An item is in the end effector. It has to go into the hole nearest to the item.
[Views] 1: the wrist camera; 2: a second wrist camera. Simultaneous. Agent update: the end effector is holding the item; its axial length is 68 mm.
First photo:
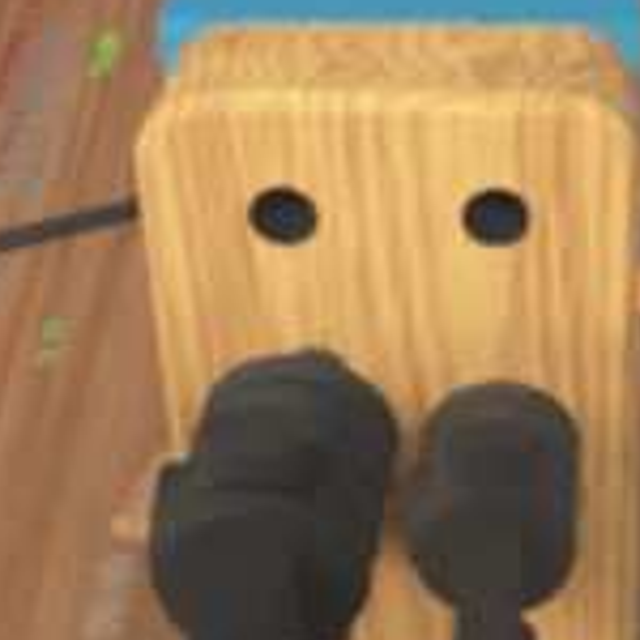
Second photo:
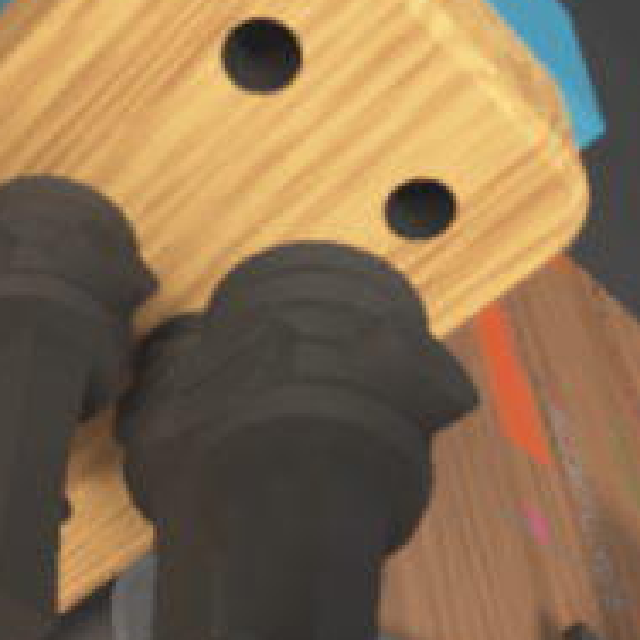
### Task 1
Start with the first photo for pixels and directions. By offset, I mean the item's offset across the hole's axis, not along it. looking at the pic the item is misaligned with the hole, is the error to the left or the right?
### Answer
to the right

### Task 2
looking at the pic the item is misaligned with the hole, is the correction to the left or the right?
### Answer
to the left

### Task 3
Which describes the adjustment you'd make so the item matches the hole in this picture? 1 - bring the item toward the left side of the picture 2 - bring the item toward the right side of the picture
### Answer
1

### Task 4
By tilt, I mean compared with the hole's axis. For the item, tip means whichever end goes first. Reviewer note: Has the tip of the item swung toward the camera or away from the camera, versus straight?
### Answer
The tip has swung 3° toward the camera.

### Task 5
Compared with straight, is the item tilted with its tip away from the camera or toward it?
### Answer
It's tilted with its tip toward the camera.

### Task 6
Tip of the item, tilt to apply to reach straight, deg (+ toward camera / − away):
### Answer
-3°
